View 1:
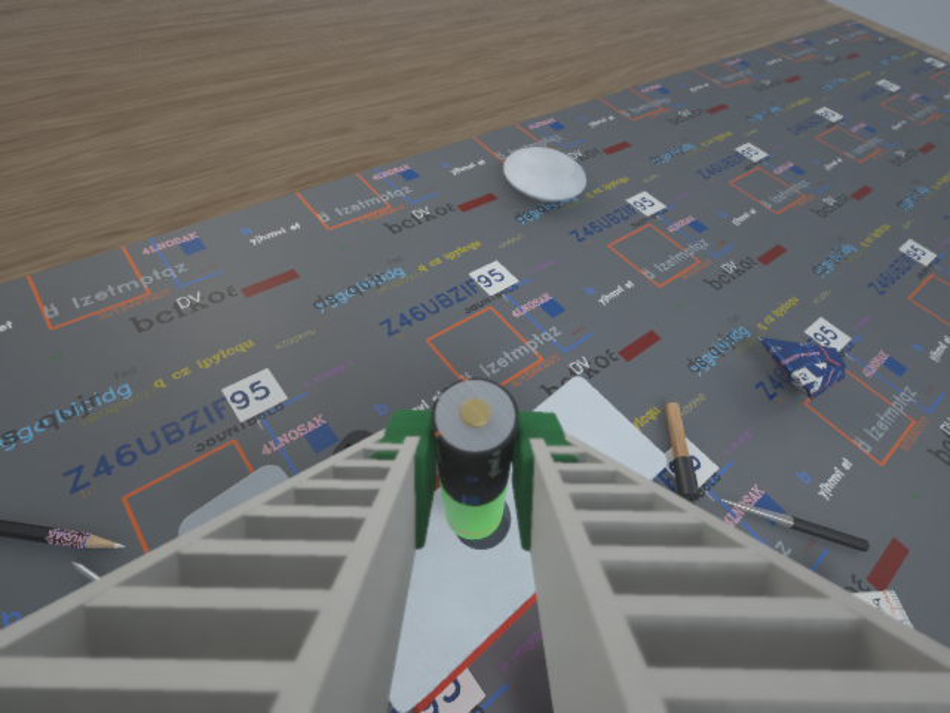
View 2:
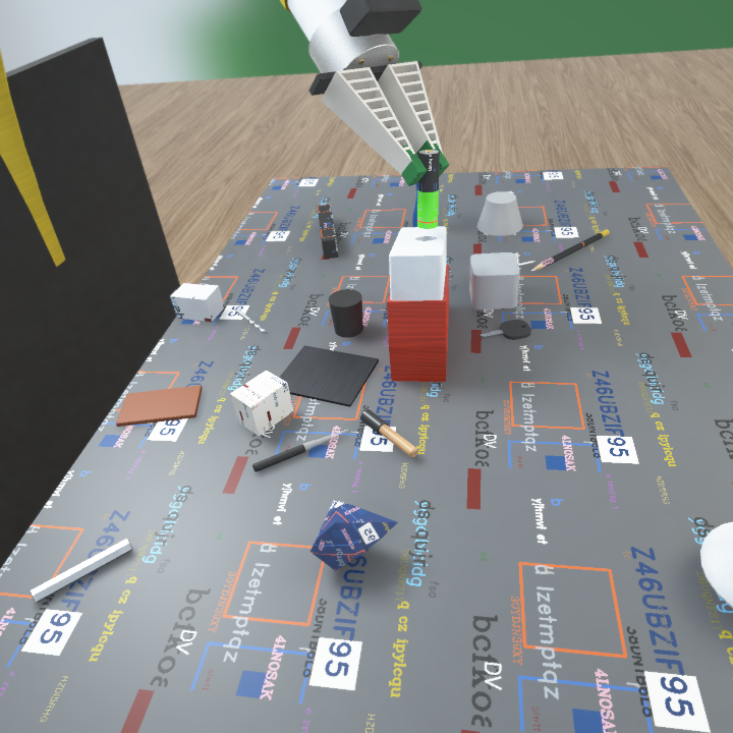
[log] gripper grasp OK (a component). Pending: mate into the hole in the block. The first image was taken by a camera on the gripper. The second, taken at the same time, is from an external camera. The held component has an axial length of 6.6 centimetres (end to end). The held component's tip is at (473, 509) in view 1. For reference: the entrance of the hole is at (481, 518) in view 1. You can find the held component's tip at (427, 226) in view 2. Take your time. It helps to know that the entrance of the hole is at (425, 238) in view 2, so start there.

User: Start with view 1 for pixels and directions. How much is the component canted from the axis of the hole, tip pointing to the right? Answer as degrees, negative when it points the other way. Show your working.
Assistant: Tip at (473, 509)
50 mm back along its center line: (474, 444)
If it were straight, that would be at (459, 465)
The difference has a component of 14.8 px to the right
At about 4.35 px/mm, that's 14.8 / 4.35 = 3.4 mm
Its back end leans asin(3.4 / 50) = 4° that way, so its tip points to the left
Final answer: -4
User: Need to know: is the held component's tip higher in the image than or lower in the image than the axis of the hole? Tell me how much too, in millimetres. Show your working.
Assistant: Tip at (473, 509), hole at (481, 518)
Gap along the axis ≈ 11.2 mm
Pushed straight in, it lands at (475, 516)
Its miss has a component of 1.9 px toward the top of the picture
Scale that way ≈ 3.1 px/mm
Offset = 1.9 / 3.1 = 0.6 mm
Final answer: Higher, 0.6 mm
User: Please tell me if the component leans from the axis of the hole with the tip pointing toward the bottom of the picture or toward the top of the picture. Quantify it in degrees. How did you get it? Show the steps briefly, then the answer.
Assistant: Tip at (473, 509)
50 mm back along its center line: (474, 444)
If it were straight, that would be at (459, 465)
The difference has a component of 21.7 px toward the top of the picture
At about 4.26 px/mm, that's 21.7 / 4.26 = 5.1 mm
Its back end leans asin(5.1 / 50) = 6° that way, so its tip points toward the bottom of the picture
Final answer: Down, 6°
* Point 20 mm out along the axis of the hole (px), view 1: (477, 505)
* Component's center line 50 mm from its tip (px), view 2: (428, 169)
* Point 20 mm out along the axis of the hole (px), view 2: (425, 216)
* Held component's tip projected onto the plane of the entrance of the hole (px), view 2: (427, 238)
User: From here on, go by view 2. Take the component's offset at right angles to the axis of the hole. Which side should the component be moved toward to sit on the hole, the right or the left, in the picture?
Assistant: left
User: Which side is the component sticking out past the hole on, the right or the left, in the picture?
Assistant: right
